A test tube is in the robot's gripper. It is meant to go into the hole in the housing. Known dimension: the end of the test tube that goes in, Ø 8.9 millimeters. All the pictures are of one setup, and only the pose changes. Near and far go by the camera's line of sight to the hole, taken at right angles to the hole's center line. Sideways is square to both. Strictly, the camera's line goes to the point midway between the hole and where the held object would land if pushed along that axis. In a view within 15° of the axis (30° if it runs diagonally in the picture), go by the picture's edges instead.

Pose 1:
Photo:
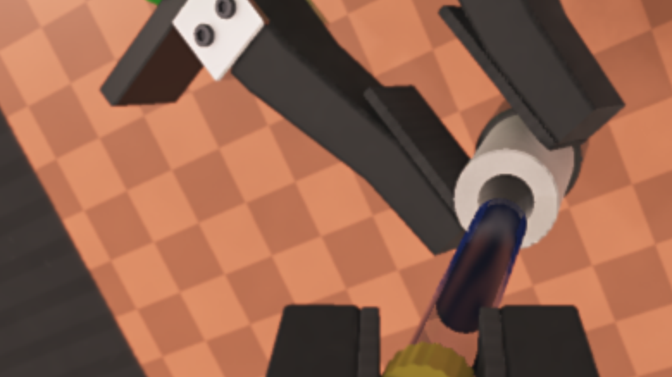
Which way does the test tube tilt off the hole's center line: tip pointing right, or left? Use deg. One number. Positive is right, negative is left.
-1.0
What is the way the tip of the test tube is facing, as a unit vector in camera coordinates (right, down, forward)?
[0.26, -0.44, 0.86]
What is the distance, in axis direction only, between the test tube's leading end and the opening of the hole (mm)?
16.8 mm

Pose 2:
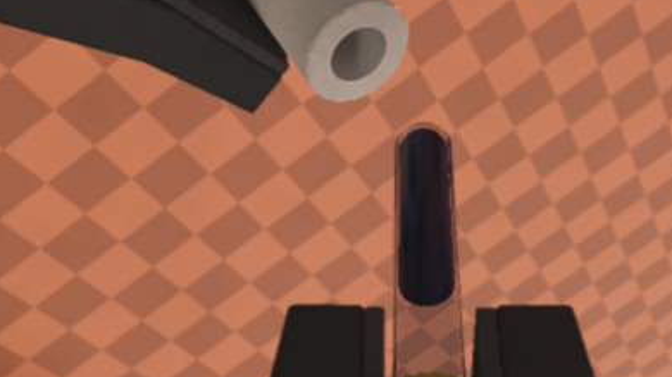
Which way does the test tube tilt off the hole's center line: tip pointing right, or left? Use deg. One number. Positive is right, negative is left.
18.3
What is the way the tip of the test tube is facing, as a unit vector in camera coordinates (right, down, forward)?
[0.03, -0.69, 0.73]
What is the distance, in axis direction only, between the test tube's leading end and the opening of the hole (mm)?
19.2 mm

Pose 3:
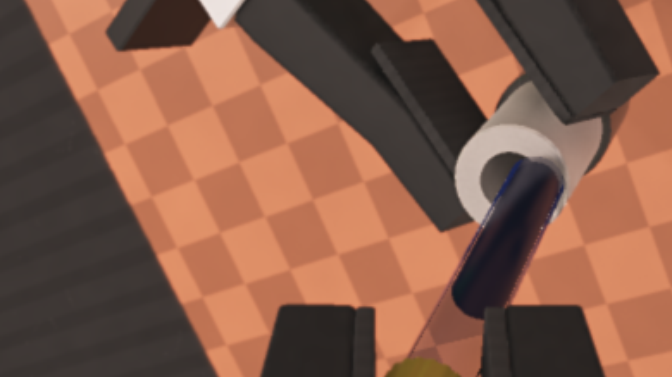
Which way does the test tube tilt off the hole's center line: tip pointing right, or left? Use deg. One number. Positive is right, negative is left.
-0.6
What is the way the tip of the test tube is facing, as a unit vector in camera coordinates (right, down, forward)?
[0.36, -0.57, 0.74]
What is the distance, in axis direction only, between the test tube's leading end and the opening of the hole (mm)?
0.6 mm

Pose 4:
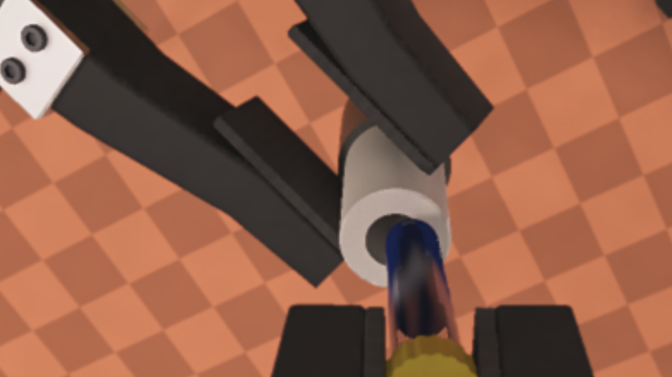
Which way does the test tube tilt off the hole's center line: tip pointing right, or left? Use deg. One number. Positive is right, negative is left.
-1.2
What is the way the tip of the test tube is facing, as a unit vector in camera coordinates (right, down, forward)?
[0.02, -0.38, 0.92]
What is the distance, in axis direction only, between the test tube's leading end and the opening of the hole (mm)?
1.0 mm

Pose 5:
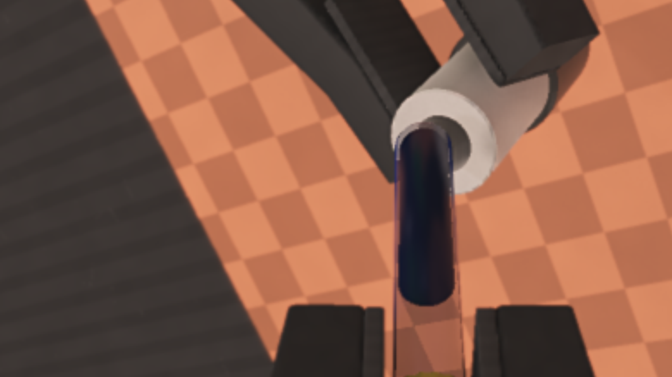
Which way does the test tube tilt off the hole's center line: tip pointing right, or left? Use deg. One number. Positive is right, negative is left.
-22.6
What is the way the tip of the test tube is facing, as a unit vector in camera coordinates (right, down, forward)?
[0.03, -0.69, 0.73]
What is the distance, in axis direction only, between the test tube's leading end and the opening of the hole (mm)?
9.0 mm

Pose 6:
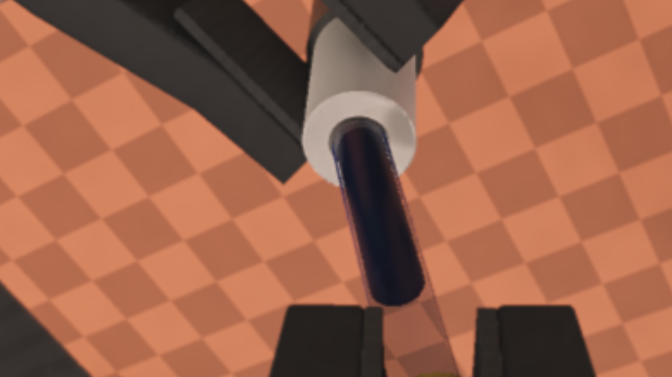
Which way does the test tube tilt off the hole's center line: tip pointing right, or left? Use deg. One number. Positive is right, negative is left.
-10.2
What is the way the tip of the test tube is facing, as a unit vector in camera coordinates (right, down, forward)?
[-0.14, -0.69, 0.71]
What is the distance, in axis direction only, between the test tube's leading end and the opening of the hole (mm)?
6.8 mm

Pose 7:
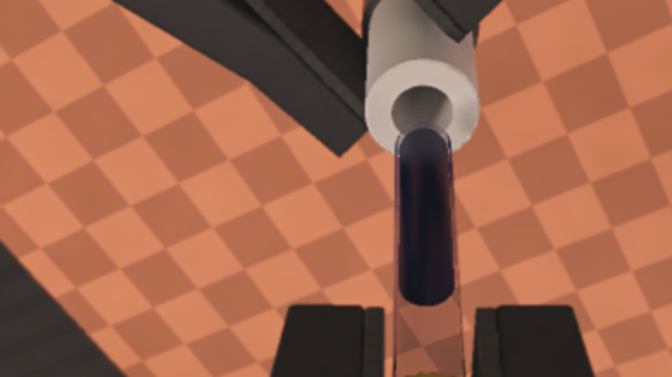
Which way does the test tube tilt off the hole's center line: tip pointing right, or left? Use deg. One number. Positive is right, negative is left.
0.0
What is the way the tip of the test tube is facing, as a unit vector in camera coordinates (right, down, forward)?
[0.03, -0.69, 0.73]
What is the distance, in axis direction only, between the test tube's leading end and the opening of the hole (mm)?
9.4 mm

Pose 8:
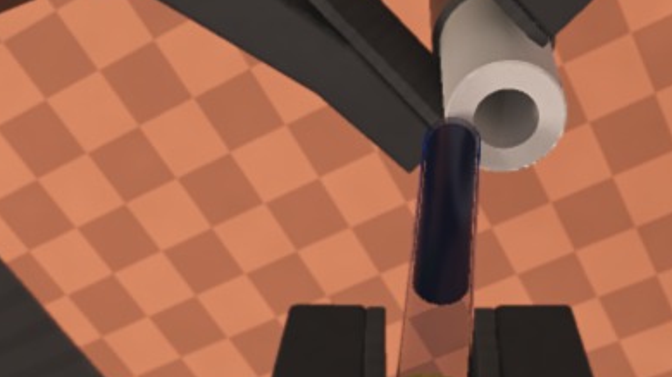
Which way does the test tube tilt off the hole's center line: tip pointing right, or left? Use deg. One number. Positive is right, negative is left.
5.3
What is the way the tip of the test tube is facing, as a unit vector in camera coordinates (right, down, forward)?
[0.11, -0.70, 0.70]
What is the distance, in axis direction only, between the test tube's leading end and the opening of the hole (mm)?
0.6 mm
